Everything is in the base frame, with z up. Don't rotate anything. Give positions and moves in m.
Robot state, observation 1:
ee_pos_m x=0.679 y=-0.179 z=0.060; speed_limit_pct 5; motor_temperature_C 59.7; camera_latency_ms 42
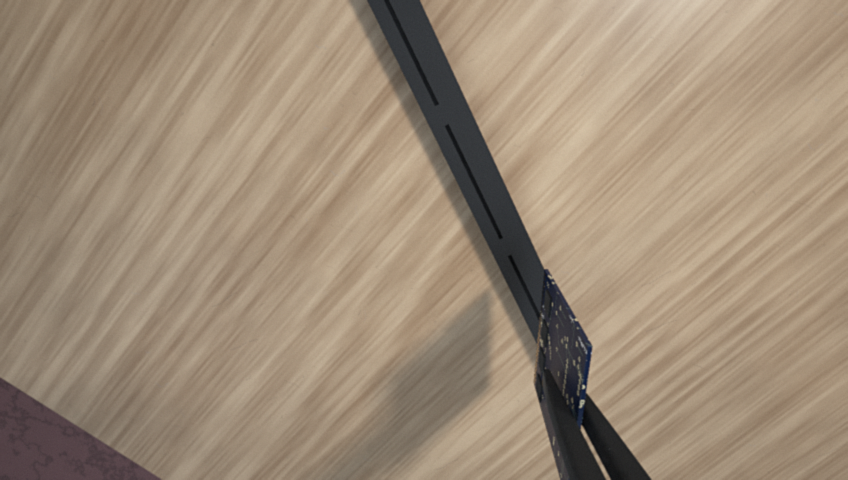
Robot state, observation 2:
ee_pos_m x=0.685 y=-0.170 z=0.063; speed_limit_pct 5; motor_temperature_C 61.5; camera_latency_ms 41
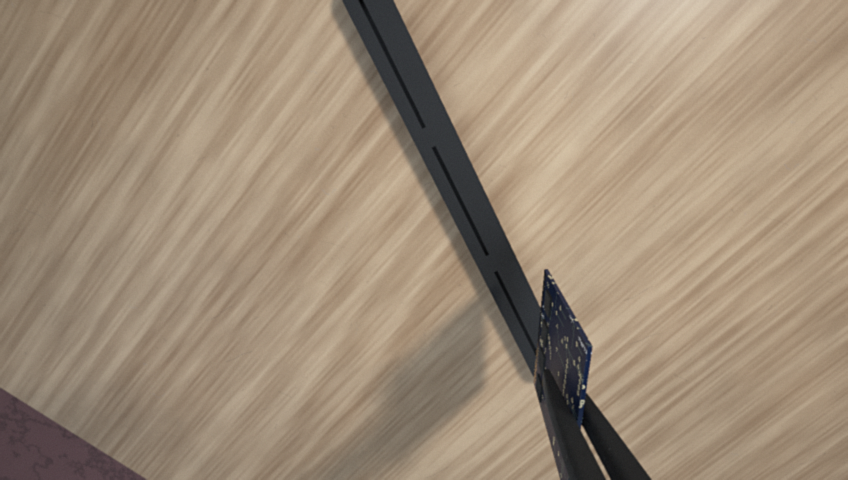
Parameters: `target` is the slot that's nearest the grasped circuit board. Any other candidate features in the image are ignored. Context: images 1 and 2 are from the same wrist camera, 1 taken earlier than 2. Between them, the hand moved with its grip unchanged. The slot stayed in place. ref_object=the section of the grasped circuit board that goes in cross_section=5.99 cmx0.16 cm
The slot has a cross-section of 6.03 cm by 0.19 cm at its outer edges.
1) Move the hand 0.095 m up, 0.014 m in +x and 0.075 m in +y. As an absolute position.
x=0.699 y=-0.095 z=0.158
